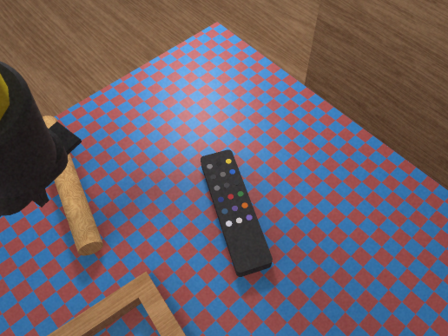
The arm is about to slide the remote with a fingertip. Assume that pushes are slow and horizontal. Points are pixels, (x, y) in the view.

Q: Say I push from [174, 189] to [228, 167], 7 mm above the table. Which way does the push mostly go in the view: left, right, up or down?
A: right

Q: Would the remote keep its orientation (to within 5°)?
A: No
